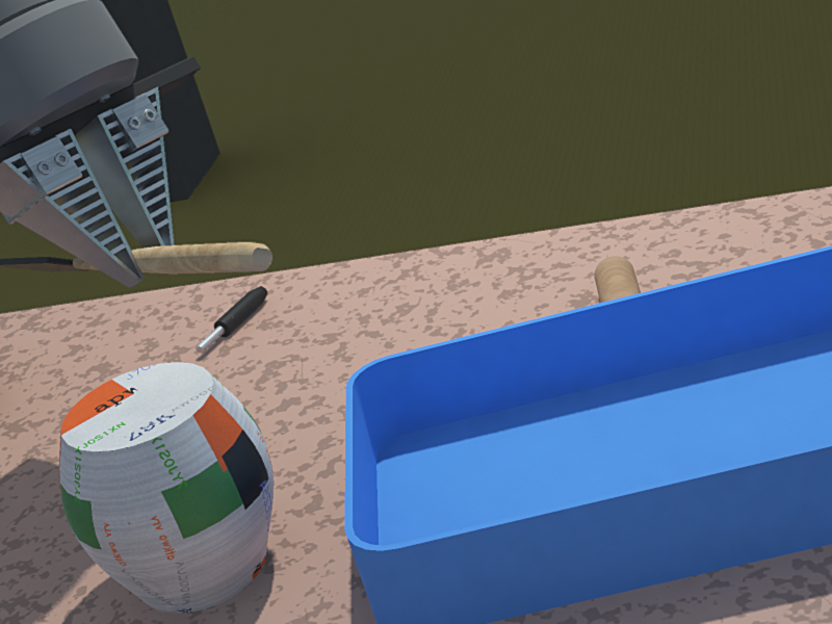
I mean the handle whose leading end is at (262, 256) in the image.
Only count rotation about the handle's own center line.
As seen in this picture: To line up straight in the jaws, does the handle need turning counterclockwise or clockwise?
counterclockwise
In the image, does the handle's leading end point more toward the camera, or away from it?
toward
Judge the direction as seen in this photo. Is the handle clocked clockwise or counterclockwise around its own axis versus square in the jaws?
clockwise
